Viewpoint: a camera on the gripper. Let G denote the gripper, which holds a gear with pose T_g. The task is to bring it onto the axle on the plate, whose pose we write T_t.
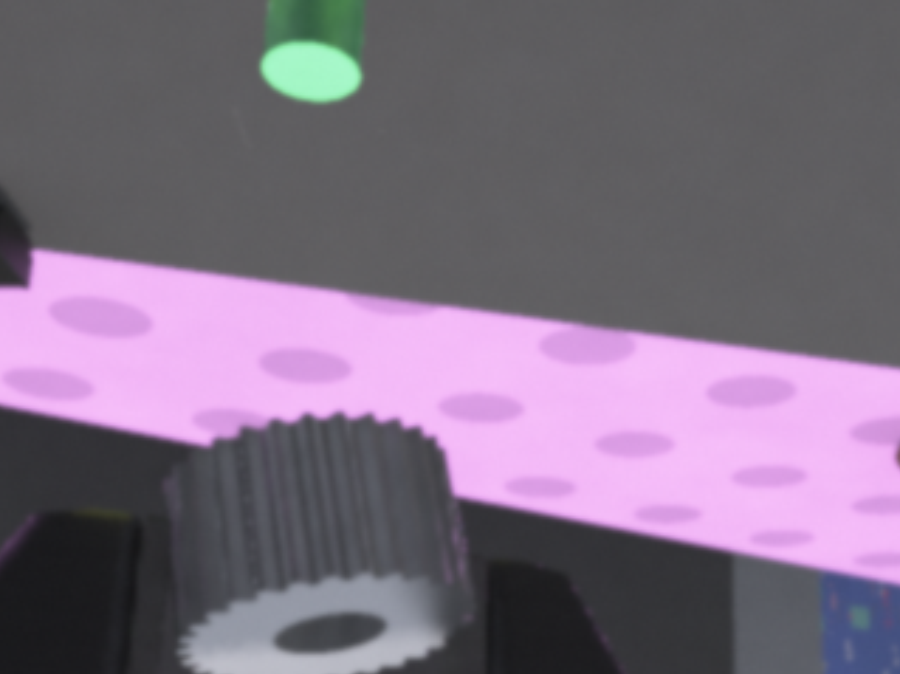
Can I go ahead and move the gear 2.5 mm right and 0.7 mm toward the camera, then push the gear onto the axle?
Not yet. That move goes the wrong way. Tilt the gear's rear end 11° left and 10° away from the camera, pivoting on its leading end. Move the gear 2.5 mm left and 0.7 mm toward the camera. Then slide it straight on.
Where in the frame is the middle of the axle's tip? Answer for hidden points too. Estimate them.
x=311, y=72
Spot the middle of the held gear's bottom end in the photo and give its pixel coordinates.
x=308, y=481
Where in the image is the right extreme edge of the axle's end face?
x=359, y=78
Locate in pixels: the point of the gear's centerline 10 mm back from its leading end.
x=325, y=597
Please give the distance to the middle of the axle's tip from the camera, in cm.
12.4 cm
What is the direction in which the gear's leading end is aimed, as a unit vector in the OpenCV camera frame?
[-0.19, -0.89, 0.42]
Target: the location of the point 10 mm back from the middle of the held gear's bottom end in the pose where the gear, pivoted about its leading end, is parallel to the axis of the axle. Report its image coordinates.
x=299, y=604
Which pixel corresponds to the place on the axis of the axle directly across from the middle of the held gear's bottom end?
x=277, y=475
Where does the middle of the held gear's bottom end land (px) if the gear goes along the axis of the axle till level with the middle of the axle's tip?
x=339, y=81
